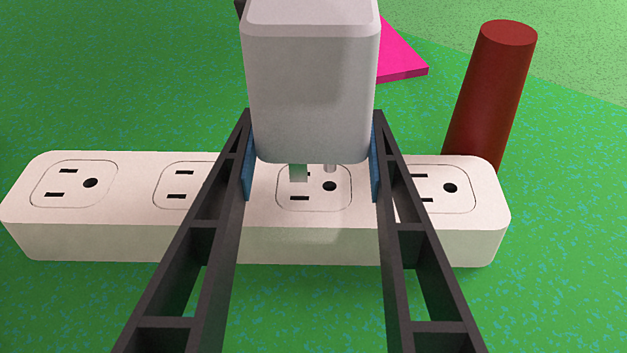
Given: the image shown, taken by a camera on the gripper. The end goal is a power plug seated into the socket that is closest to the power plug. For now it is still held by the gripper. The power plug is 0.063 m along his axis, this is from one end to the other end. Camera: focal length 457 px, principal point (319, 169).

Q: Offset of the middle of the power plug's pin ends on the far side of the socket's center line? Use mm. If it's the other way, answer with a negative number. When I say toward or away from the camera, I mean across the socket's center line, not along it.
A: -0.3
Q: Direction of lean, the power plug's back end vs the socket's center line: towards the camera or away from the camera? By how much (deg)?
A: 0°
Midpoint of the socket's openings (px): (313, 185)
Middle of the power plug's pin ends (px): (313, 169)
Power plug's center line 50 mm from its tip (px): (311, 44)
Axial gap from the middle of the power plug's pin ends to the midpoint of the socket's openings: 9.0 mm
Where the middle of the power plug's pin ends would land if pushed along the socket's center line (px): (313, 186)
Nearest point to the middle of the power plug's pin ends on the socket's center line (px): (313, 168)
